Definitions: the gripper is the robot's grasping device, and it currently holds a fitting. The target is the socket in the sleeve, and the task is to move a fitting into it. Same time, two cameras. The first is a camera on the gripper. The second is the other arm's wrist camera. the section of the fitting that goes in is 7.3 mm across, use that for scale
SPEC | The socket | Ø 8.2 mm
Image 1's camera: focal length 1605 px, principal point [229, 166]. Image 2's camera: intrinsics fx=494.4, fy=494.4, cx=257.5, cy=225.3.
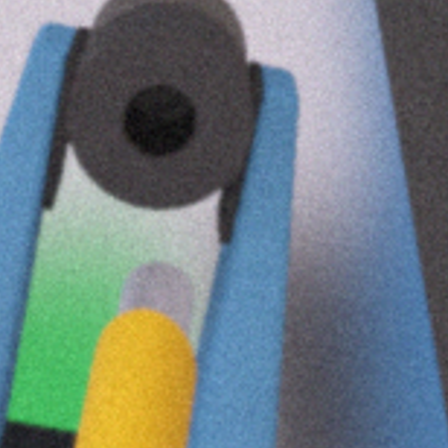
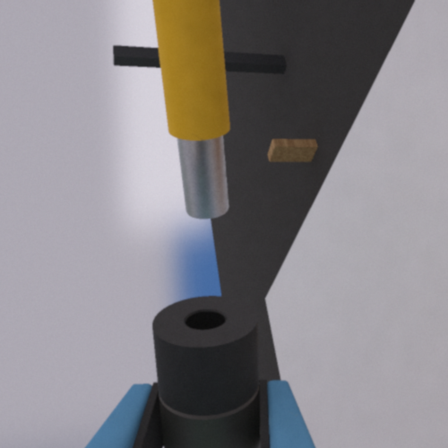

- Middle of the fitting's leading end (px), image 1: [158, 291]
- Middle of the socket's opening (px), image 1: [159, 122]
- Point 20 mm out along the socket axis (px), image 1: [154, 177]
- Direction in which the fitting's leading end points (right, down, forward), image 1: [0.05, -0.45, 0.89]
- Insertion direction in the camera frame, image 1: [-0.01, -0.31, 0.95]
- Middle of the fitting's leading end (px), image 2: [207, 210]
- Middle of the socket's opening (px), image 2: [205, 319]
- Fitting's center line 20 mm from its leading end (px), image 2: [195, 91]
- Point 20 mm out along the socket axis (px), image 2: [200, 226]
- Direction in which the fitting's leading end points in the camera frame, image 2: [0.05, 0.89, 0.45]
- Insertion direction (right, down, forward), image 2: [0.02, 0.95, 0.31]
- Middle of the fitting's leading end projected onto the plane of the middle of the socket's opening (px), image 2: [214, 344]
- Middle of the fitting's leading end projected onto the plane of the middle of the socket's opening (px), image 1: [165, 205]

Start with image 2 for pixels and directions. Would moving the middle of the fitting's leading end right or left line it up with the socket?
Left

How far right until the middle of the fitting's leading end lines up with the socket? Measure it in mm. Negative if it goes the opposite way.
-1.5

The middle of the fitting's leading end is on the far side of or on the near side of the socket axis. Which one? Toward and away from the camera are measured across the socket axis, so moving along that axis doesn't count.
Near side

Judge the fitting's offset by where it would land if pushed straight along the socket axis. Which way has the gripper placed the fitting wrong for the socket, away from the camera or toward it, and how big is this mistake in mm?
Toward the camera, 10.0 mm.

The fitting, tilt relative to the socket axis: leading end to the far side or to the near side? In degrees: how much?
9° to the far side

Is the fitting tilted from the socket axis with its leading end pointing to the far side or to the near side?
Far side

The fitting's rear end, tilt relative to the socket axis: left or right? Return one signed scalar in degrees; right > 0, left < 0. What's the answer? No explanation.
-3

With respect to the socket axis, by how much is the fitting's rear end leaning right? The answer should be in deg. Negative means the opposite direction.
-3
